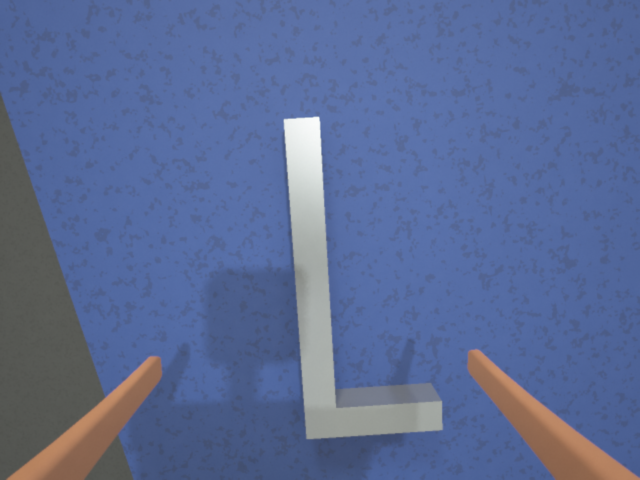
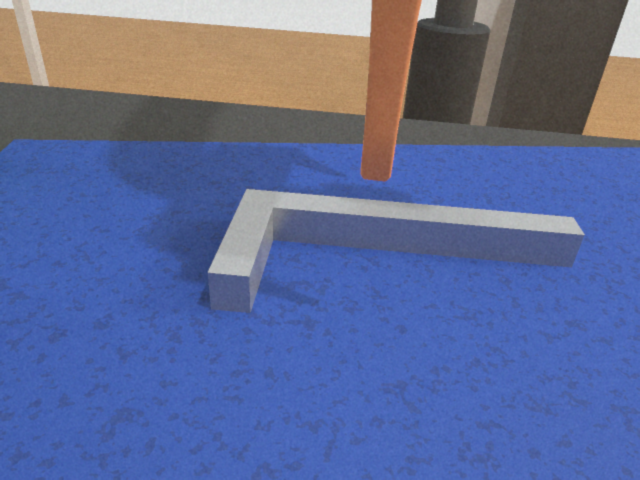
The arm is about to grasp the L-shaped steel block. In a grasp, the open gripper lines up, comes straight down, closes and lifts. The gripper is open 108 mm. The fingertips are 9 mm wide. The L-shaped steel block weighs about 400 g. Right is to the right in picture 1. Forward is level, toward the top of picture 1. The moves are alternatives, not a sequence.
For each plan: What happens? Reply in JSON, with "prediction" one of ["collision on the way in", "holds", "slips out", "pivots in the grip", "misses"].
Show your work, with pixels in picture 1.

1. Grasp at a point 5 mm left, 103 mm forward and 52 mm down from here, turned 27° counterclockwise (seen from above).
Open fingertips: (198, 151) and (409, 35)
Their height above the table: 6 mm
Way in: clear.
Between the pads: nothing. They close 3 mm to the side of it.
Answer: {"prediction": "misses"}

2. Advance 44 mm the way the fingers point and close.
Open fingertips: (198, 322) and (430, 318)
Their height above the table: 14 mm
Way in: clear.
The fingers overlap it by 3 mm from their tips.
Width at the pads: 14 mm
Once gripped, the pads press on it head-on.
Weight: about 400 g
Center of mass: (331, 316), 8 mm horizontally from the middle of where it's gripped
The pads can hold that.
Answer: {"prediction": "holds"}

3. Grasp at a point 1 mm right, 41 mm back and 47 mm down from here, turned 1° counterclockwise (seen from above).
Open fingertips: (206, 403) and (426, 395)
Their height above the table: 11 mm
Way in: a finger hits the L-shaped steel block at (431, 409).
Answer: {"prediction": "collision on the way in"}

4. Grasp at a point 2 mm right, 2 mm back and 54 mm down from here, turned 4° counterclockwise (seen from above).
Open fingertips: (210, 326) and (428, 307)
Their height above the table: 4 mm
Way in: clear.
The fingers overlap it by 13 mm from their tips.
Width at the pads: 14 mm
Once gripped, the pads press on it head-on.
Weight: about 400 g
Center of mass: (331, 316), 8 mm horizontally from the middle of where it's gripped
The pads can hold that.
Answer: {"prediction": "holds"}

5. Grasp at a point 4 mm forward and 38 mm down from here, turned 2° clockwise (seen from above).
Open fingertips: (193, 314) and (434, 317)
Their height above the table: 20 mm
Way in: clear.
Between the pads: nothing. They close 3 mm short of it.
Answer: {"prediction": "misses"}
